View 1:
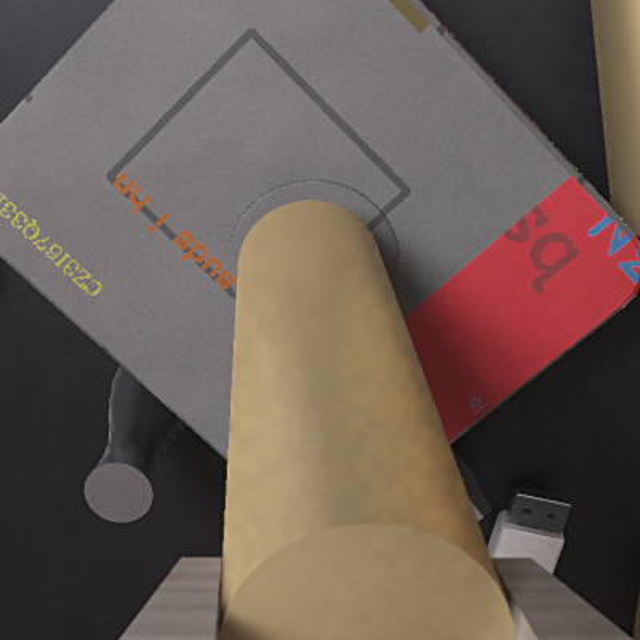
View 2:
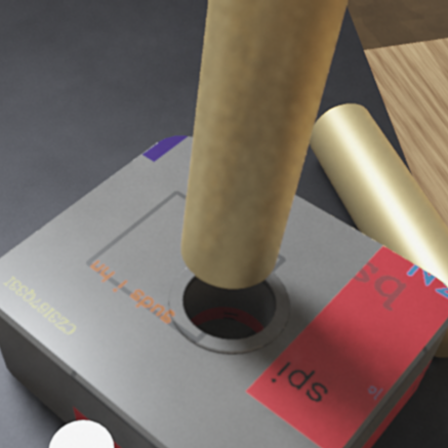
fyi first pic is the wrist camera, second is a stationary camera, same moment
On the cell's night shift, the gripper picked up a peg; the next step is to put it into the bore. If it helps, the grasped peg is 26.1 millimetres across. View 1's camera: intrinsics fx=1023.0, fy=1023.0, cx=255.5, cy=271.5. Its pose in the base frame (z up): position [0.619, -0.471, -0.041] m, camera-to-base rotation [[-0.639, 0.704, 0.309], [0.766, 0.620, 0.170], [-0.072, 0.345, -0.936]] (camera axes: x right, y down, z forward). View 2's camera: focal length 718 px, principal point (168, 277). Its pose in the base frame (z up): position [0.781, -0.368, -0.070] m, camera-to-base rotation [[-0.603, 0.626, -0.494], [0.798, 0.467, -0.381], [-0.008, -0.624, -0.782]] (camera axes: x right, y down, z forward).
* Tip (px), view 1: (309, 269)
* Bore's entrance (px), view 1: (313, 265)
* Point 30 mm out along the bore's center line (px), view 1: (309, 324)
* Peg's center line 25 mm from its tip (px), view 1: (316, 320)
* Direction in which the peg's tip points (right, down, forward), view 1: [0.00, -0.33, 0.94]
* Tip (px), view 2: (228, 250)
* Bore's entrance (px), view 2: (229, 300)
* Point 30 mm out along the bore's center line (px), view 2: (236, 228)
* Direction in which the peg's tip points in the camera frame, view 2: [-0.06, 0.64, 0.77]
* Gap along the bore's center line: 1.58 cm
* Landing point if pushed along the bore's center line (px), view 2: (225, 286)
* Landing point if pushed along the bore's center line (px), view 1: (310, 241)

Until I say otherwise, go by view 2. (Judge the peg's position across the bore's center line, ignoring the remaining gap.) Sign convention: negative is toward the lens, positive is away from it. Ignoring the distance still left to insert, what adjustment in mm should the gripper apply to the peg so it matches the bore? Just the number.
-4.8

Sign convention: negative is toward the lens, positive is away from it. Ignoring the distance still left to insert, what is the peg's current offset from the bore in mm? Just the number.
4.8

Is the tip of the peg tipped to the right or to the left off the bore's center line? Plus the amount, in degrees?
Left, 4 degrees

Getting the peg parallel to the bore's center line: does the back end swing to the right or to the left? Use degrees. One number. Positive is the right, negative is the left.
-4

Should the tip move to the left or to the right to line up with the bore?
Right

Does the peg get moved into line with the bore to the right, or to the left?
right

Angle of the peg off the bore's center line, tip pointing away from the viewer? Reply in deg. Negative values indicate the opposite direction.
-2

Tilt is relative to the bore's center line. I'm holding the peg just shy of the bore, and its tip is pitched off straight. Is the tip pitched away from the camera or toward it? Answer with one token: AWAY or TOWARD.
TOWARD

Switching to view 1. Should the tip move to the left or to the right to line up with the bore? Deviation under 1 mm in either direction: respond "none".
none

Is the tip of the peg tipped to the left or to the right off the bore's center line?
Left
